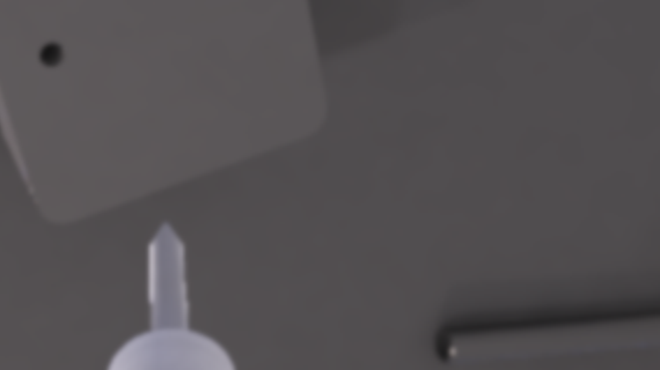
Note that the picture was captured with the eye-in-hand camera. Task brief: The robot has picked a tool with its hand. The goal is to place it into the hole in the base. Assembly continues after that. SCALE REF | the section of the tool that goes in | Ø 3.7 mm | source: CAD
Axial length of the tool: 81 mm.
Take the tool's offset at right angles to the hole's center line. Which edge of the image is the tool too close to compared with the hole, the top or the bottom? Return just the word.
top
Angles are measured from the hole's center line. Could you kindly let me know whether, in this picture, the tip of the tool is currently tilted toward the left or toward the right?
The tip is tilted toward the right.
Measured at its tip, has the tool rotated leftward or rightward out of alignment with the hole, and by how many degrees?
Rightward, 16.4°
